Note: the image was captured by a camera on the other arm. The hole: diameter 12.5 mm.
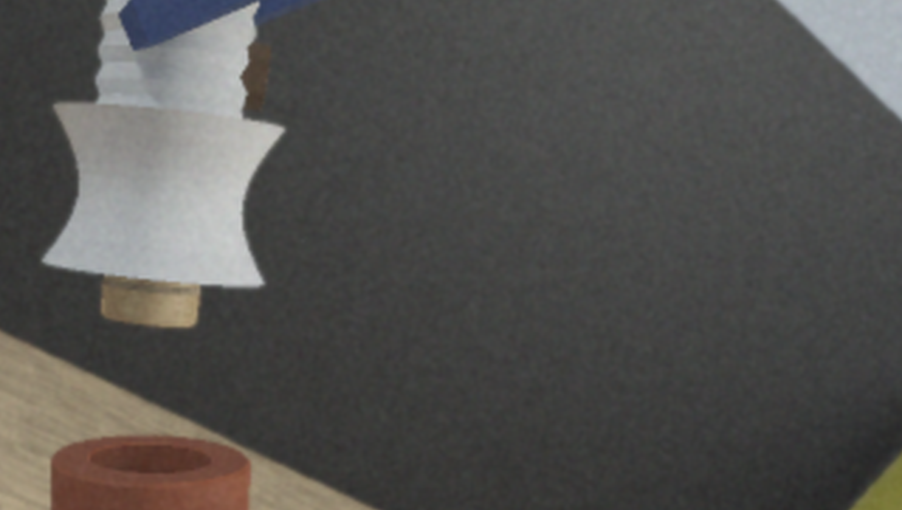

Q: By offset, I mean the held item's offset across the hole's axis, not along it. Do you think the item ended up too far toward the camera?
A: No

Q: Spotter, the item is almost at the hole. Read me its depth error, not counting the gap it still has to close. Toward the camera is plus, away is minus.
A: -29.7 mm

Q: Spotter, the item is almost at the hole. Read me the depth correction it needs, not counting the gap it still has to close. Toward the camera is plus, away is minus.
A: +29.7 mm

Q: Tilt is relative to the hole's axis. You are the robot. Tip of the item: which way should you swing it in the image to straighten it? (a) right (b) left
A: a

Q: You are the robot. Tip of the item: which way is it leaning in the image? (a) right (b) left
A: b
